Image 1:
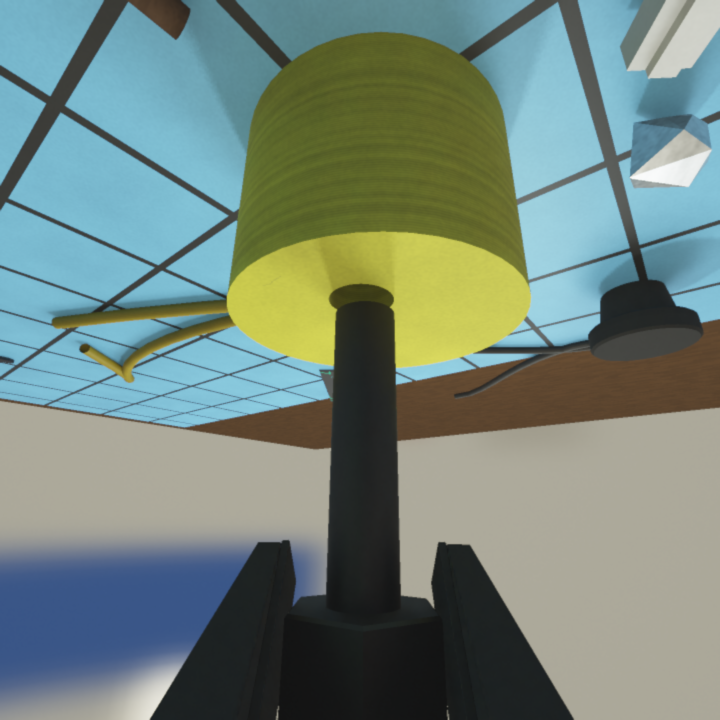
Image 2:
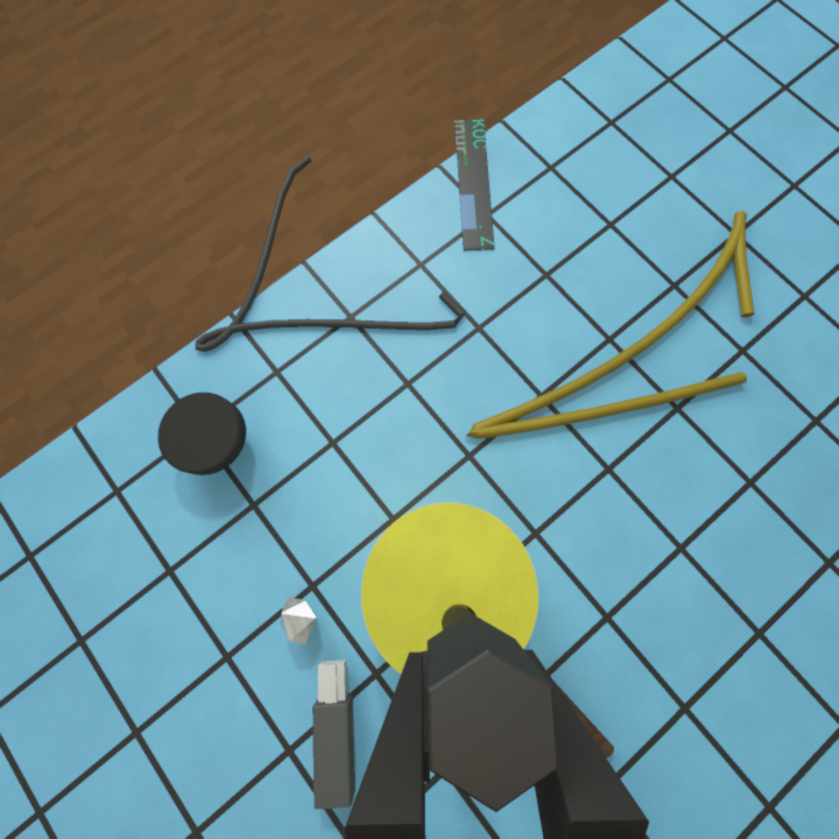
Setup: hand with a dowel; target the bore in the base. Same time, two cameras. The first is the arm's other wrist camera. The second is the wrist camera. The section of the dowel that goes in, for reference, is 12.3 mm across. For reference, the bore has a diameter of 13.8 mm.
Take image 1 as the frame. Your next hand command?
Move the dowel 0.0008 m to the left. Then slide it straight in.
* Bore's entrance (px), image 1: (361, 300)
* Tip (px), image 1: (365, 315)
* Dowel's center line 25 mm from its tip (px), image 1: (364, 435)
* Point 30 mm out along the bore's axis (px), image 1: (359, 444)
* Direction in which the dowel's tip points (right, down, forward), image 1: [0.01, -0.94, 0.35]
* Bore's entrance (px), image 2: (459, 623)
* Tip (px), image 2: (458, 624)
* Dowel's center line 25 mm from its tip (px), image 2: (463, 641)
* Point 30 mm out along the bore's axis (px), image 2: (466, 641)
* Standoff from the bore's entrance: 0.0033 m
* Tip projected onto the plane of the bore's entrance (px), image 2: (457, 622)
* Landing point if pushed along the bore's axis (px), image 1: (365, 301)

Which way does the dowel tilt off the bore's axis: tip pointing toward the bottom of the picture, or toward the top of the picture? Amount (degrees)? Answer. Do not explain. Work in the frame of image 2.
1° up
